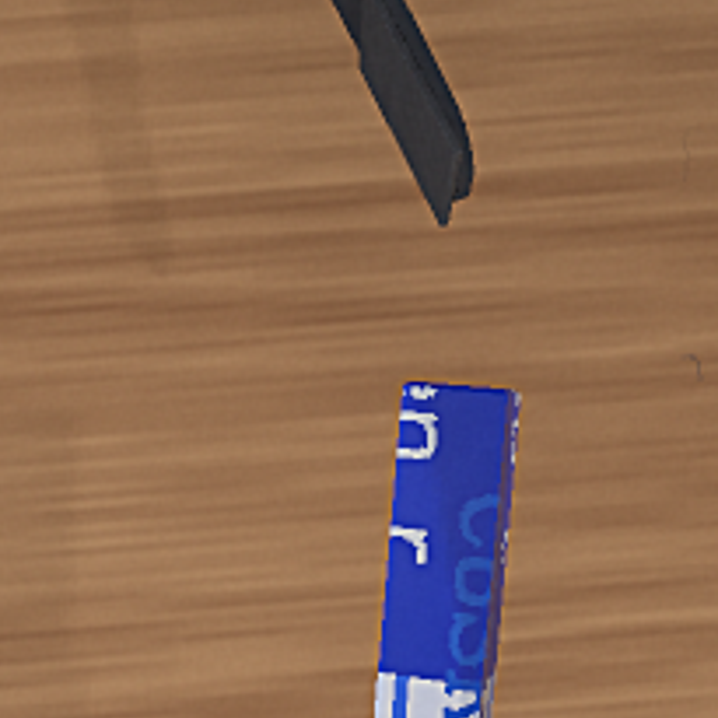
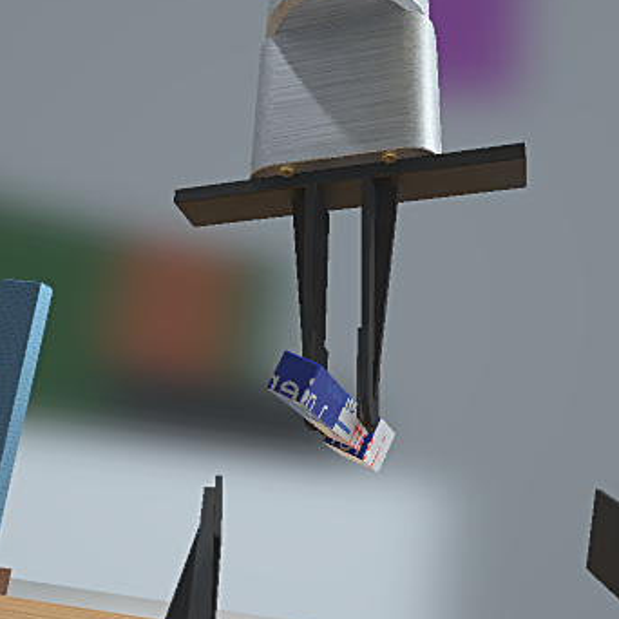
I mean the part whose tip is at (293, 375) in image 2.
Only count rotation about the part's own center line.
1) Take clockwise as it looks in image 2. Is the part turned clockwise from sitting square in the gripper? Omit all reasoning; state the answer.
yes
